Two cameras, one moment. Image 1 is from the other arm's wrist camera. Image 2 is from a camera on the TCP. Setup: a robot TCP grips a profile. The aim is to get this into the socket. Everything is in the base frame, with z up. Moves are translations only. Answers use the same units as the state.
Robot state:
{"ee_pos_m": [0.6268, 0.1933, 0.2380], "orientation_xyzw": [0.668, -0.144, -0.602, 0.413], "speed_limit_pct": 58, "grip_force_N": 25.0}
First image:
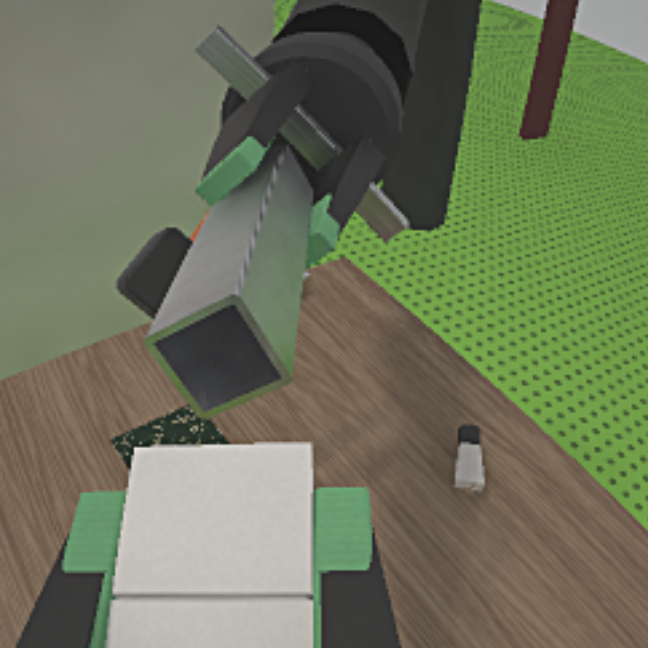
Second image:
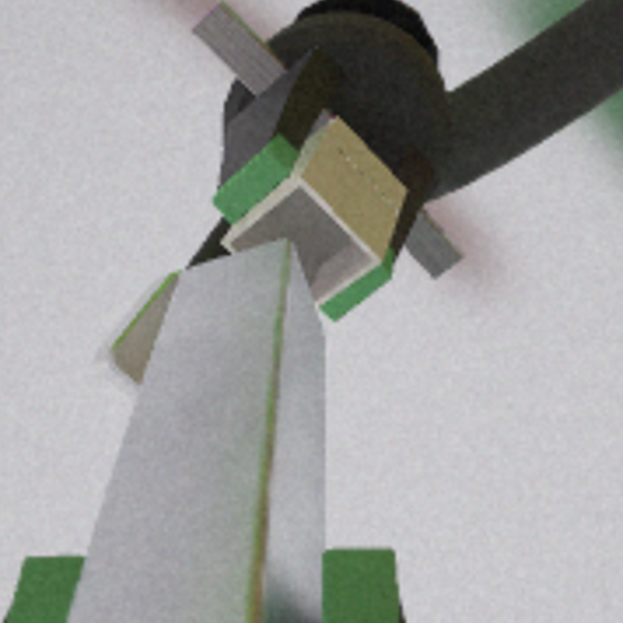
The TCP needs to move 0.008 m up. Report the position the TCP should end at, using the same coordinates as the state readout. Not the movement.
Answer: [0.6268, 0.1933, 0.2460]

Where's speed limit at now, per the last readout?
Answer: 58%
